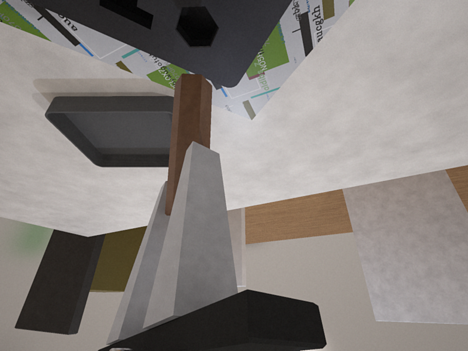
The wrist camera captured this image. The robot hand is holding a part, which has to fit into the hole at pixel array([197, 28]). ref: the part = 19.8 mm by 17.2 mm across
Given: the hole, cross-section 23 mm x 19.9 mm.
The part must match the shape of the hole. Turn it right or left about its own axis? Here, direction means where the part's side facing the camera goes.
Left
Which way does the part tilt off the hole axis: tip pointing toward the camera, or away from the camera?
Toward
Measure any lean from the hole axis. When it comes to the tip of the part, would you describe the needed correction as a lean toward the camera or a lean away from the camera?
Away
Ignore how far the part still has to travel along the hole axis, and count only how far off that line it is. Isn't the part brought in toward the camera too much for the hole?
No
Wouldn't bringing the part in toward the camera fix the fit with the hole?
Yes
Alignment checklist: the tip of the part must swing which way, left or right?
right
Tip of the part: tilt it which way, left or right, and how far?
4° to the right
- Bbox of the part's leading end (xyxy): [177, 73, 209, 92]
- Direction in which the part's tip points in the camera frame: [0.01, -0.98, 0.22]
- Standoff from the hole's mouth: 27.5 mm
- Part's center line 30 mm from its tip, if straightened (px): [187, 126]
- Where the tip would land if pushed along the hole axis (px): [198, 52]
